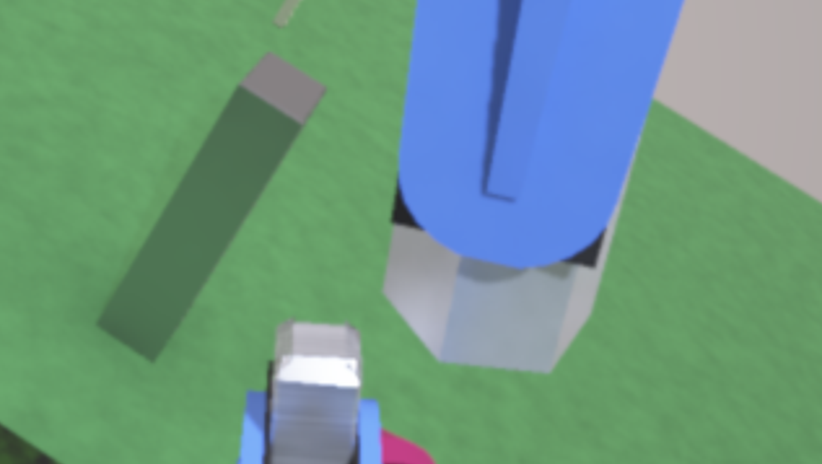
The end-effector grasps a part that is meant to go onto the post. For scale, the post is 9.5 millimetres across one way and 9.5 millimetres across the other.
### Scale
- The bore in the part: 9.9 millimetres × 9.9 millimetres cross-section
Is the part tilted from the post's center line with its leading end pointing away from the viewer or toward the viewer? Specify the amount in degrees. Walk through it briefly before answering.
If it were straight, the part would be seen about 53° from end-on
It's seen about 50° from end-on
Its back end leans 53 - 50 = 3° toward the viewer, so its leading end points away from the viewer
Final answer: 3 degrees away

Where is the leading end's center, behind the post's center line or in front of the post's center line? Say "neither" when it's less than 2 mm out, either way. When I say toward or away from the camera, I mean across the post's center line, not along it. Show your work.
Leading end at [485, 305], post at [319, 340]
Gap along the axis ≈ 5.6 mm
Pushed straight on, it lands at [479, 345]
Its miss has a component of 20.2 px away from the viewer
Scale that way ≈ 5.81 px/mm
Offset = 20.2 / 5.81 = 3.5 mm
Final answer: behind

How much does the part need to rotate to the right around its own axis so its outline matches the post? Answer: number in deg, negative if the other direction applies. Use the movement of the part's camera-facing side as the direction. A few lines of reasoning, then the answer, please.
Across its leading end, its midline runs from [388, 295] to [583, 315]
Matched to the post, that would run from [388, 296] to [583, 314]
So it's rolled about 1° to the left
Final answer: +1

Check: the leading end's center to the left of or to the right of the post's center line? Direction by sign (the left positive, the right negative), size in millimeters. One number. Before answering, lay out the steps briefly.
Leading end at [485, 305], post at [319, 340]
Gap along the axis ≈ 5.6 mm
Pushed straight on, it lands at [479, 345]
Its miss has a component of 159.0 px to the right
Scale that way ≈ 9.15 px/mm
Offset = 159.0 / 9.15 = 17.4 mm
Final answer: -17.4

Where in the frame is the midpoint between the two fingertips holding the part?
[502, 181]

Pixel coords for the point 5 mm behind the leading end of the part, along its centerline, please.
[493, 269]

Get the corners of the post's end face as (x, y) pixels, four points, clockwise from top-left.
[285, 315], [354, 320], [355, 366], [283, 361]

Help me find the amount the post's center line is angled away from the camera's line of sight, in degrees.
51

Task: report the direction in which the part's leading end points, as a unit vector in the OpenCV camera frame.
[-0.07, 0.84, 0.53]

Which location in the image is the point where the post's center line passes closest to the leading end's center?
[323, 300]

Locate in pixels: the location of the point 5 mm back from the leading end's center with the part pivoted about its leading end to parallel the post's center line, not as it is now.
[492, 267]
